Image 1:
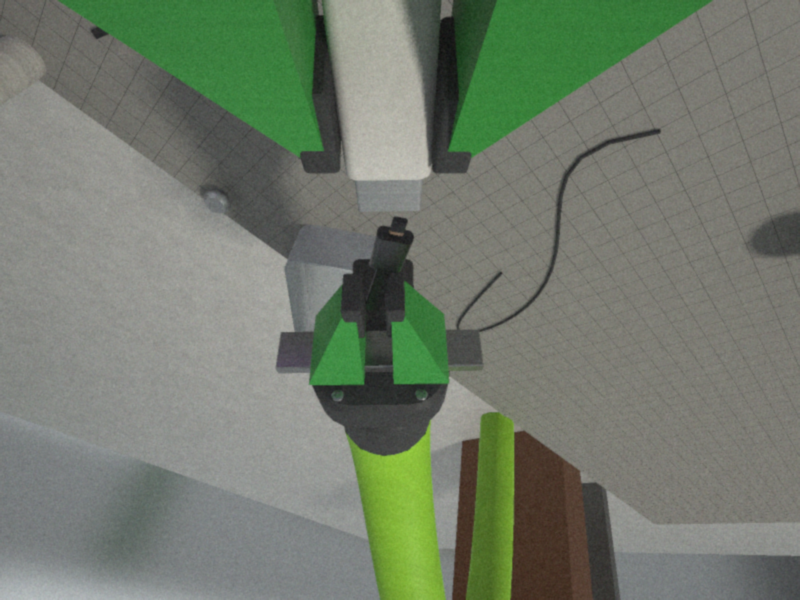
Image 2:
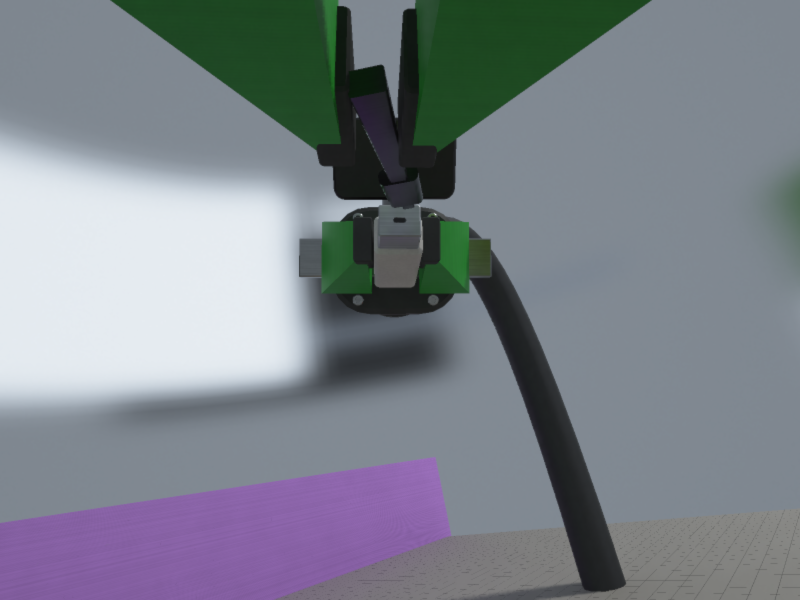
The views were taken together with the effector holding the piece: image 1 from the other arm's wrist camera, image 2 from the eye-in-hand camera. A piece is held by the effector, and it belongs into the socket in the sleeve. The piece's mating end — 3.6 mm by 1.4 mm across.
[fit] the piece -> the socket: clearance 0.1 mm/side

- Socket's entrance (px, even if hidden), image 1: (389, 194)
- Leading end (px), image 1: (400, 219)
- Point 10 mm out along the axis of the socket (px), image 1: (390, 226)
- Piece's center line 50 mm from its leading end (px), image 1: (377, 290)
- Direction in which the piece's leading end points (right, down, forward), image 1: [0.15, -0.30, -0.94]
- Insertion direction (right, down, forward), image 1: [-0.01, -0.54, -0.84]
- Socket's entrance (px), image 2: (399, 220)
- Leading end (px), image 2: (408, 206)
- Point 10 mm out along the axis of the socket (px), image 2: (401, 202)
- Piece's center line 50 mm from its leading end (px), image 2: (383, 133)
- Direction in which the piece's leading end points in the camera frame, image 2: [0.11, 0.04, 0.99]
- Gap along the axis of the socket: 0.0076 m
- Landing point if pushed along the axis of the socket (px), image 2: (406, 219)
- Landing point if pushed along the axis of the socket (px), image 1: (400, 194)
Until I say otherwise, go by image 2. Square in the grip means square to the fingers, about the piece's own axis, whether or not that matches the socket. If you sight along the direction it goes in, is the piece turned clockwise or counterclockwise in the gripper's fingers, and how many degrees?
Counterclockwise, 8.0 degrees
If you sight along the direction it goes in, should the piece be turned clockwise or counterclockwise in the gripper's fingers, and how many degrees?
Clockwise, 8.0 degrees
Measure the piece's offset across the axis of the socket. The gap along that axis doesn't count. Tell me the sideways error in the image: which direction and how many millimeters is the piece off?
Right, 2.2 mm
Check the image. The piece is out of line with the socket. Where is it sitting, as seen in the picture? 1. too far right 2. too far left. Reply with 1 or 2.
1
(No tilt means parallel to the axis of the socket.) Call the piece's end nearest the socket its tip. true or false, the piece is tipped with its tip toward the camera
false
